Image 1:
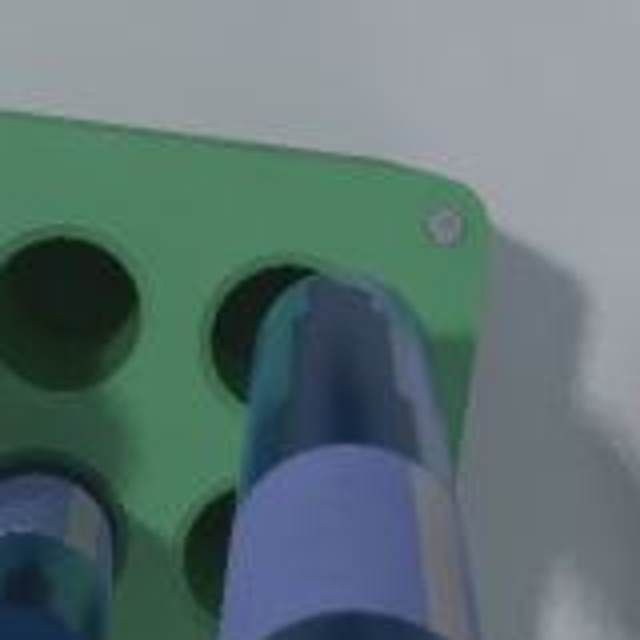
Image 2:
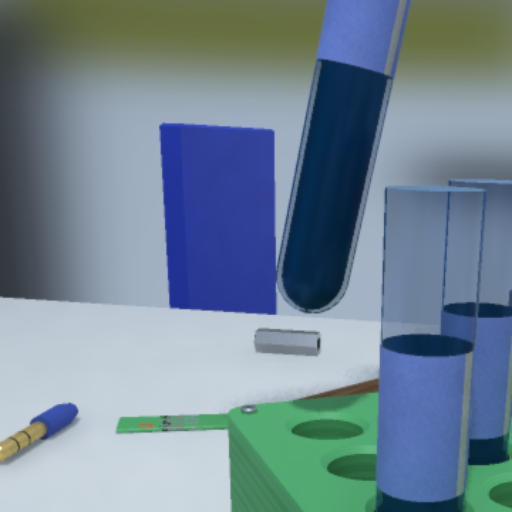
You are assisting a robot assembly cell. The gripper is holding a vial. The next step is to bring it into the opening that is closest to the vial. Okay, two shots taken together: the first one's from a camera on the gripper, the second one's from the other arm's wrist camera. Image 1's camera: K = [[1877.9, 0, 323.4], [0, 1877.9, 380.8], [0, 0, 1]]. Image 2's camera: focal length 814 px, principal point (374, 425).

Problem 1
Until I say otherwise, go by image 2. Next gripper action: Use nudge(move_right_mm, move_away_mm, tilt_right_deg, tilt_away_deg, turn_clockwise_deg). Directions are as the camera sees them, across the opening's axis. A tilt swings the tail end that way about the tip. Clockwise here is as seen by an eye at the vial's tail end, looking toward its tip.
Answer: nudge(5.3, -0.5, -11, 1, 0)
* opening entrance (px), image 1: (288, 343)
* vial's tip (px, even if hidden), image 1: (341, 334)
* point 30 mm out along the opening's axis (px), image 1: (314, 385)
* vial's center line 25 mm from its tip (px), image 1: (343, 422)
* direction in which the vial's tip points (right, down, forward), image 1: [0.00, -0.32, 0.95]
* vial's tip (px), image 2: (305, 311)
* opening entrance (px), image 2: (327, 425)
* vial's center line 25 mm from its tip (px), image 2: (328, 201)
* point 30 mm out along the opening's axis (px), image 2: (328, 301)
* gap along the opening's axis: 27.5 mm
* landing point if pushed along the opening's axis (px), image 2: (305, 424)
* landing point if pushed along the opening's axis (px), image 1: (313, 302)
